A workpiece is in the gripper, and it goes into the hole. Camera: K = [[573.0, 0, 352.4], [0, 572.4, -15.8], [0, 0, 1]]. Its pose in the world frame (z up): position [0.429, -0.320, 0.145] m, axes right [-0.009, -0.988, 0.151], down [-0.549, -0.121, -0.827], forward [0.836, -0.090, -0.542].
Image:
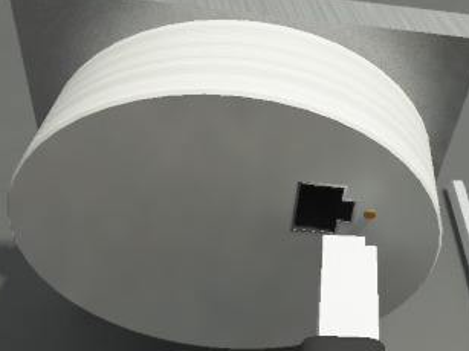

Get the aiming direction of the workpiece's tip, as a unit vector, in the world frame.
[0.99, 0.01, 0.16]

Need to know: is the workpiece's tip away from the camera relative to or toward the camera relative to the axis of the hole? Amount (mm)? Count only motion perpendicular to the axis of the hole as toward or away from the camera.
away, 7 mm

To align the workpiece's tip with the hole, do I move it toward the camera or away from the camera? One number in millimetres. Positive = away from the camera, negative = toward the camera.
-7

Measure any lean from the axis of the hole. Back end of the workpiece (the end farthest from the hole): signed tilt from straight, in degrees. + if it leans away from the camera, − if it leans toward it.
9°

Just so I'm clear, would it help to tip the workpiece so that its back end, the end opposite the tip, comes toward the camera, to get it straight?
Yes

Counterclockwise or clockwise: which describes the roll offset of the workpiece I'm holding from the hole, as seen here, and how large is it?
Counterclockwise, 4°.

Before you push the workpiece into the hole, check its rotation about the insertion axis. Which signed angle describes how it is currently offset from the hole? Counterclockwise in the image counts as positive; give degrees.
+4°

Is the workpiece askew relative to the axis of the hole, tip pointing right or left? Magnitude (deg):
right, 1°

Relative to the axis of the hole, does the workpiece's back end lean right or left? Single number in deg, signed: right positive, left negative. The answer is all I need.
-1

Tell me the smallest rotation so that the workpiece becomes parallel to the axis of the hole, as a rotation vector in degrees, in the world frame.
[0, 9, 0]

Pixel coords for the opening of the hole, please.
(318, 208)

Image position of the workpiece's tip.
(341, 250)

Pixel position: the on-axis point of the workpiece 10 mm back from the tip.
(340, 317)

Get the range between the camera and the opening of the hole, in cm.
10.0 cm

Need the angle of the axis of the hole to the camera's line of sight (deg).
55°

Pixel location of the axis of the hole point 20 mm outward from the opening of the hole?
(311, 340)

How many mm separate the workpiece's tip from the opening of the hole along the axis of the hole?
3 mm

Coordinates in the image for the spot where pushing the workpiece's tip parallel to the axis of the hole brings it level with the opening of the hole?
(341, 234)

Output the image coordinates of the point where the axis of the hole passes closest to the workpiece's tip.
(317, 225)
